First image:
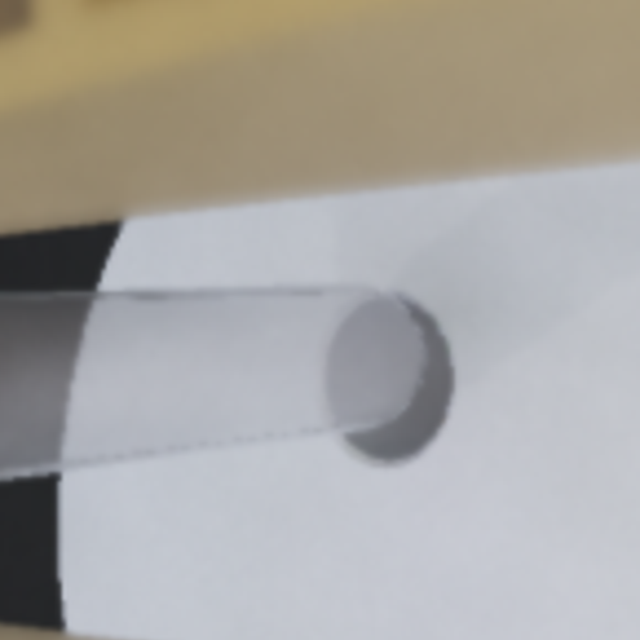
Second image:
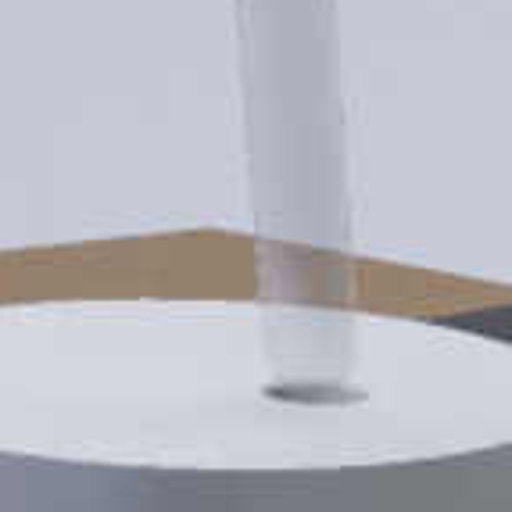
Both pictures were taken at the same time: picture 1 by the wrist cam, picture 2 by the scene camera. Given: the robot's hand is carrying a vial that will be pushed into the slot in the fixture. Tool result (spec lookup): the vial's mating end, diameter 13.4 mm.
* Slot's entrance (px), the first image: (382, 378)
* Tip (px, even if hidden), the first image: (390, 354)
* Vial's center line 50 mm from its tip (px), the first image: (48, 382)
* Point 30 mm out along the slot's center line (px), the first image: (174, 384)
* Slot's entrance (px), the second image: (316, 391)
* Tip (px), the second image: (314, 393)
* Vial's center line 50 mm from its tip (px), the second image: (288, 26)
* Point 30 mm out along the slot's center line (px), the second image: (320, 179)
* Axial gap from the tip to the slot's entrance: 0.3 mm
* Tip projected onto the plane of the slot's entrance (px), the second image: (314, 395)
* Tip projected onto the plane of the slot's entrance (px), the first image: (392, 354)
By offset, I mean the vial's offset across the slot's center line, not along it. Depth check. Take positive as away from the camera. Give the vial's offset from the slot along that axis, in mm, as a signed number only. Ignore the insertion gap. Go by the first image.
-1.3
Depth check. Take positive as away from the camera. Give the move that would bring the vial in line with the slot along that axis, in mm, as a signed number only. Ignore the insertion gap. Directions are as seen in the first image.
+1.3
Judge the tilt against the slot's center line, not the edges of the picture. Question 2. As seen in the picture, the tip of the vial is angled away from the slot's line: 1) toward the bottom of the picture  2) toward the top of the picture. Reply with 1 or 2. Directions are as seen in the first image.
2
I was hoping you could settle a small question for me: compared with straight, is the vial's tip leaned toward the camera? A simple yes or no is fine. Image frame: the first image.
No
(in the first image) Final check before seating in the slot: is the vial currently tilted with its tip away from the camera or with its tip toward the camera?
It is tilted with its tip 5° away from the camera.
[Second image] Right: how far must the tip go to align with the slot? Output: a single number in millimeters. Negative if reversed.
0.2
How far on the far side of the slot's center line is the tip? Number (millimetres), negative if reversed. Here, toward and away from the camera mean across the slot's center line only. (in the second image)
-2.6
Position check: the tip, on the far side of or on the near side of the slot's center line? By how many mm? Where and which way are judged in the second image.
Near side, 2.6 mm
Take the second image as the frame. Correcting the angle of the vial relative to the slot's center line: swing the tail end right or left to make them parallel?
Right
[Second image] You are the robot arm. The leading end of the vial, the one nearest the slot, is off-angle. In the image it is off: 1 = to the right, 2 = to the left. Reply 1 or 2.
1
